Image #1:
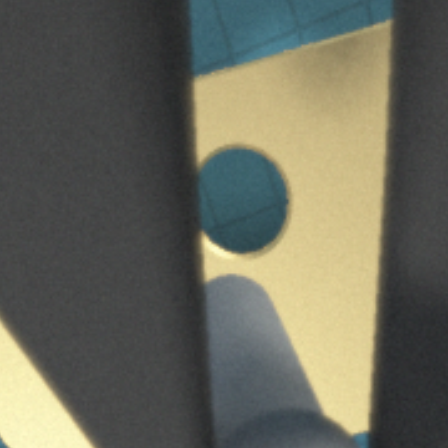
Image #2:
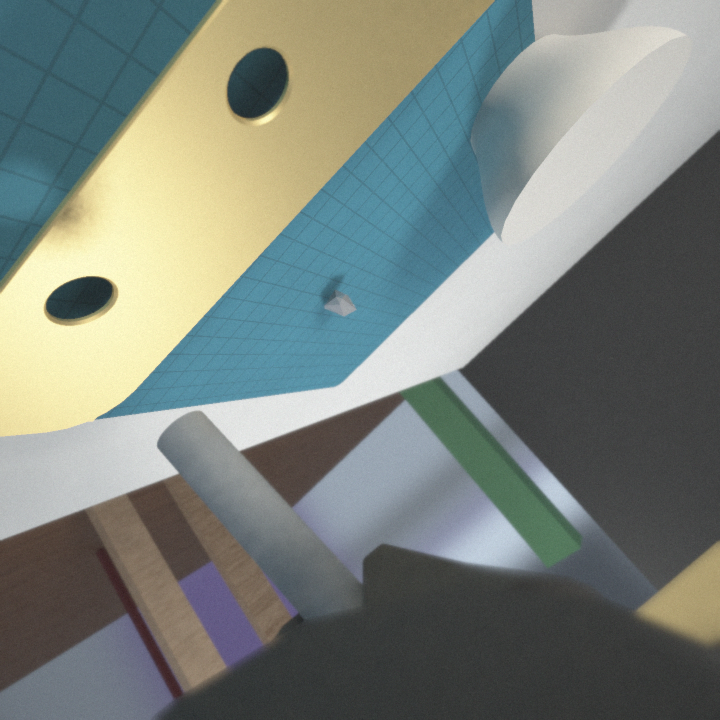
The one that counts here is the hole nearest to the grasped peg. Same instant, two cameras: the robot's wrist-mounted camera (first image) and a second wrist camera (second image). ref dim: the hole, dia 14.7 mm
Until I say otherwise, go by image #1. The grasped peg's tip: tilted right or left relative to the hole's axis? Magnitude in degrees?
left, 8 degrees
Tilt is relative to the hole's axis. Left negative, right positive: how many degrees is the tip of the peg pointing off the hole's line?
-8°
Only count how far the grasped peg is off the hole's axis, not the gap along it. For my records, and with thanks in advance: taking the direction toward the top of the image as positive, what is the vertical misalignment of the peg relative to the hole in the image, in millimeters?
-6.9 mm
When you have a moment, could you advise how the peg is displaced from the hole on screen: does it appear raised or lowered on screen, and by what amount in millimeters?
Lowered, 6.9 mm
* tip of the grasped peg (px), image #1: (231, 323)
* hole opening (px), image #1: (240, 203)
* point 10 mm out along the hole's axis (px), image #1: (237, 218)
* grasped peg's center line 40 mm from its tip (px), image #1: (269, 434)
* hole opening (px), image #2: (83, 301)
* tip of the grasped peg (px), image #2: (181, 430)
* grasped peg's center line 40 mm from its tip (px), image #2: (304, 568)
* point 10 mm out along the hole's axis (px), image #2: (103, 333)
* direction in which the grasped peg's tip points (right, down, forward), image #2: [-0.72, -0.64, 0.28]
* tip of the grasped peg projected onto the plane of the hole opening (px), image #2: (103, 311)
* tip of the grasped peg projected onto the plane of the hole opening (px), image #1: (241, 252)
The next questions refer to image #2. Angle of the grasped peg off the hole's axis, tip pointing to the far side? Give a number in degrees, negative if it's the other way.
3
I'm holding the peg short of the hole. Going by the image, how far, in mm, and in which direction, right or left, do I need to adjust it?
2.6 mm, left
